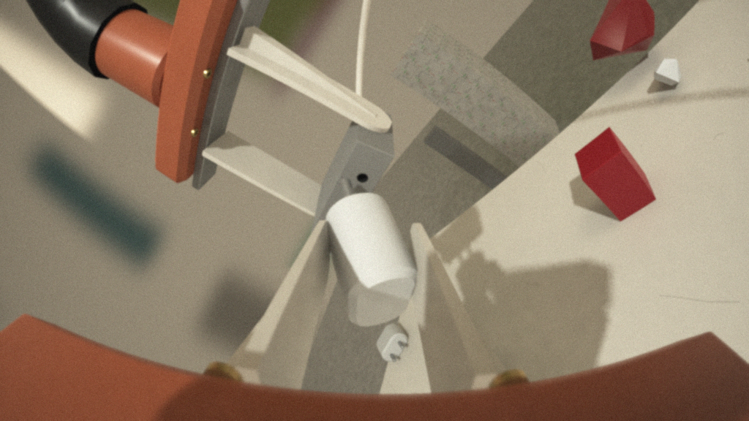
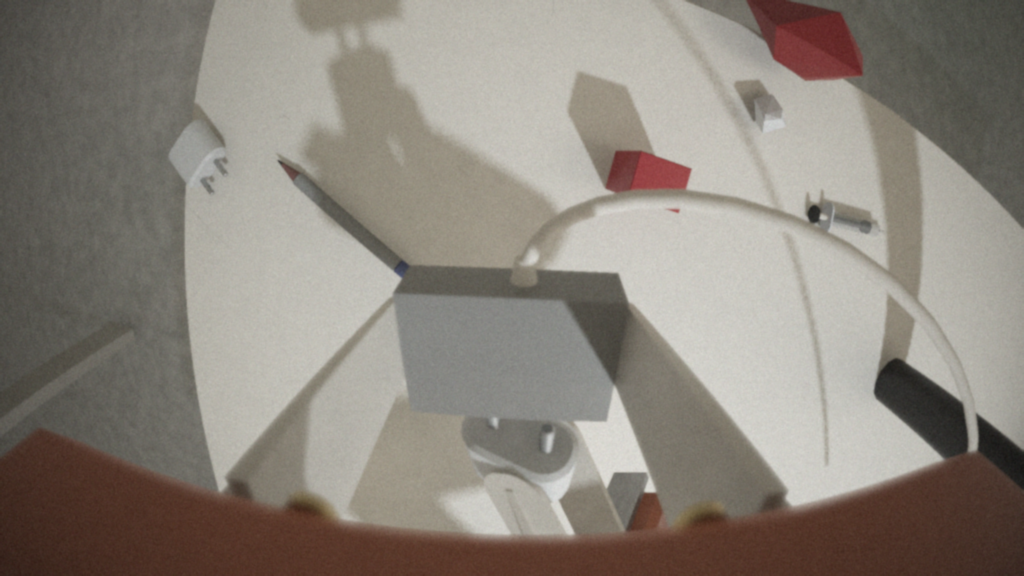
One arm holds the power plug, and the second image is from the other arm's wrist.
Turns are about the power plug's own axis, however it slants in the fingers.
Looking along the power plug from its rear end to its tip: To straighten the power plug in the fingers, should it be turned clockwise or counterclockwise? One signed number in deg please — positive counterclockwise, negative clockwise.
1.2
